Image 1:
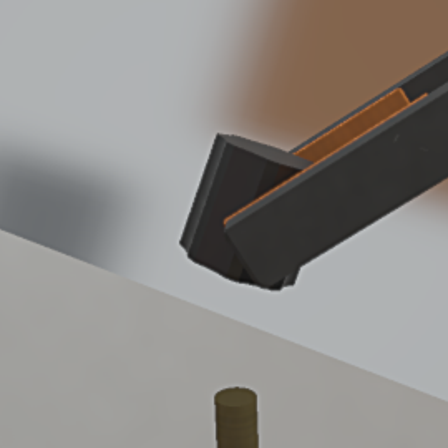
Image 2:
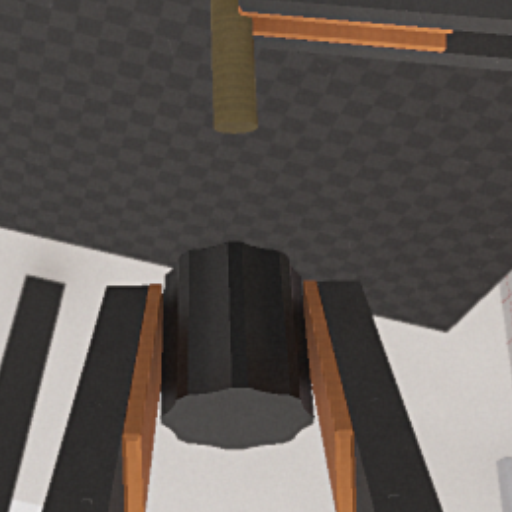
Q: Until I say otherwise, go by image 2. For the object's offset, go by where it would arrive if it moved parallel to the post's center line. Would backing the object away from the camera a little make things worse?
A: No

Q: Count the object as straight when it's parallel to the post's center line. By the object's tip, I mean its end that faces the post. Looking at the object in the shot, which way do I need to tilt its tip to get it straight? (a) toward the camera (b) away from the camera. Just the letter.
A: a

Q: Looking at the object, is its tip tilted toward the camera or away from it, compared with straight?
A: away

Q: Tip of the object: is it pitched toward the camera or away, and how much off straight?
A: Away, 21°

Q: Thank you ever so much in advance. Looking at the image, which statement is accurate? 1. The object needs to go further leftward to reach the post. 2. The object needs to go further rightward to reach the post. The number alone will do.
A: 2

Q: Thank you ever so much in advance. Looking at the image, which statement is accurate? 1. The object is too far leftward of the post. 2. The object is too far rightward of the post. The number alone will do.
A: 1

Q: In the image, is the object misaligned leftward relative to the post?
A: Yes
